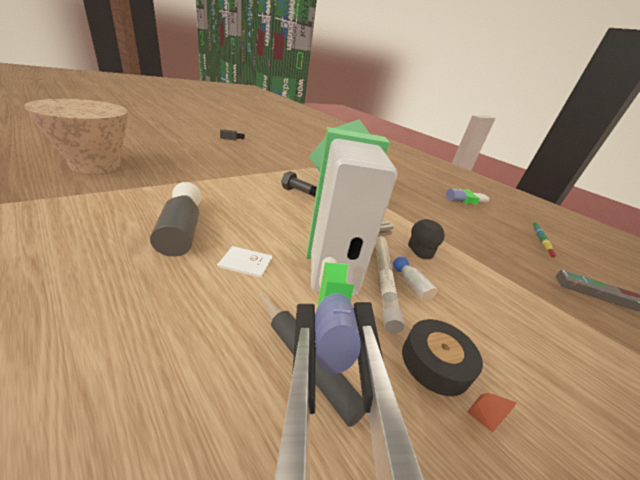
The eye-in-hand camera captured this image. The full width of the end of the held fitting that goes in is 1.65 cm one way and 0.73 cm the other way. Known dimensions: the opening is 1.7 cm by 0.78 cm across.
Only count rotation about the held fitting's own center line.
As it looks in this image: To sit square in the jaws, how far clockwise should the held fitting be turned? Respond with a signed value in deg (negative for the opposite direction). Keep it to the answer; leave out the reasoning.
-10
